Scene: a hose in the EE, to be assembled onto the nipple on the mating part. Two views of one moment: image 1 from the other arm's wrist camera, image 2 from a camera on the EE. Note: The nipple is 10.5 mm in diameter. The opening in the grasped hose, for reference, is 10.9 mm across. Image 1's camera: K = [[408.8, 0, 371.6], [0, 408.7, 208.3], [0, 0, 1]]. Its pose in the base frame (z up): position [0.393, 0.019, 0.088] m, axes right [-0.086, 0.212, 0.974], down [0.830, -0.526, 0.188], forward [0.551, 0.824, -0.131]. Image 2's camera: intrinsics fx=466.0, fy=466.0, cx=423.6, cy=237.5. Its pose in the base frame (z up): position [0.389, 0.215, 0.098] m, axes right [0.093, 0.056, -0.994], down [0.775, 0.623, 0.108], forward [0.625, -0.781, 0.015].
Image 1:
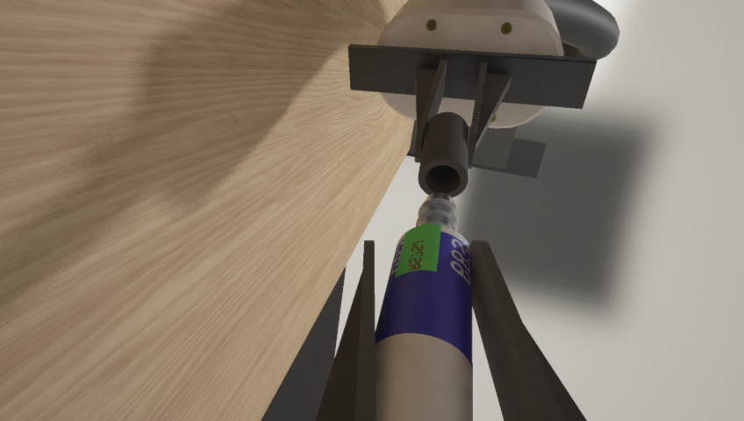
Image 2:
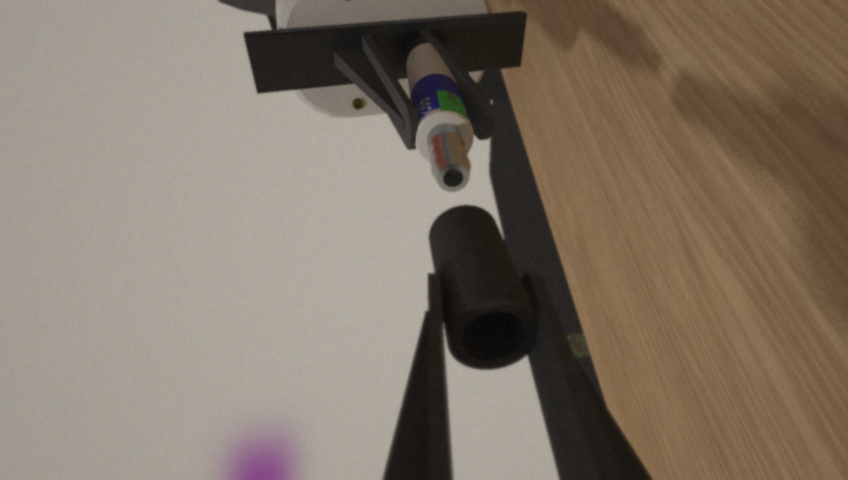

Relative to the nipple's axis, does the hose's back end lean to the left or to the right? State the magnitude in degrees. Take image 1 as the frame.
1 degree left
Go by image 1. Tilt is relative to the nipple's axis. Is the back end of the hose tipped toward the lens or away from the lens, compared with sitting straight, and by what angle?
Toward the lens, 6°
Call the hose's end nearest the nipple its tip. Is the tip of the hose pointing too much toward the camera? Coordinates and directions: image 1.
No
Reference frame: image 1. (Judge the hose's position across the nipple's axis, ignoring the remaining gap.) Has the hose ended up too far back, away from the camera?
Yes
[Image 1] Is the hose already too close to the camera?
No
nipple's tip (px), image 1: (439, 205)
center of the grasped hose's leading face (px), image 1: (442, 179)
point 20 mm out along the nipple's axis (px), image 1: (443, 171)
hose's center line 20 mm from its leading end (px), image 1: (445, 147)
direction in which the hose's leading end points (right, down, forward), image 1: [-0.18, 0.62, -0.76]
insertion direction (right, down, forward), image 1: [-0.20, 0.53, -0.83]
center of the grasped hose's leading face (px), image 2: (463, 234)
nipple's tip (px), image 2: (453, 178)
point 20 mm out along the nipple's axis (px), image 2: (463, 226)
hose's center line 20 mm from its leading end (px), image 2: (480, 291)
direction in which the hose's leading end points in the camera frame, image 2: [-0.09, -0.53, 0.84]
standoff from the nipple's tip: 19.7 mm
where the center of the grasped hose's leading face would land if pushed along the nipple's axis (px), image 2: (452, 187)
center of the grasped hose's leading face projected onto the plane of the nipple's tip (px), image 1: (438, 213)
